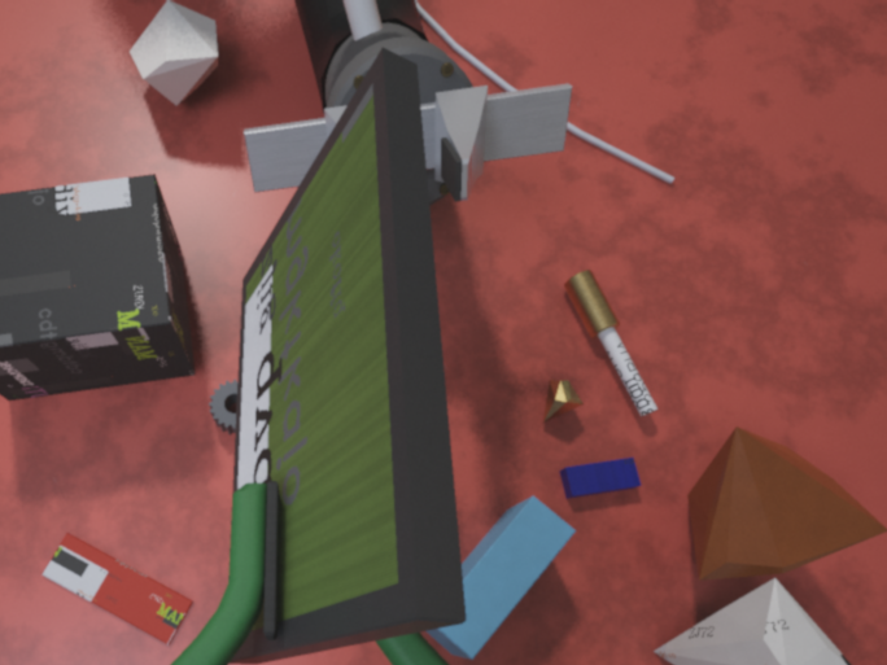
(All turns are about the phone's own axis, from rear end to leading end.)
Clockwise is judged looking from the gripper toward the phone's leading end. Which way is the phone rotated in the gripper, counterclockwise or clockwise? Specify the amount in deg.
26° clockwise
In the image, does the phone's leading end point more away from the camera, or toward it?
Away
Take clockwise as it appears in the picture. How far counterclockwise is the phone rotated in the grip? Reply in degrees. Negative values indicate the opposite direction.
-26
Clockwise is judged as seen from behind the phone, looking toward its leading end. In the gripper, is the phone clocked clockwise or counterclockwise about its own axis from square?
Clockwise
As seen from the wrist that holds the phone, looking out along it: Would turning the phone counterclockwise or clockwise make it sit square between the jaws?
Counterclockwise
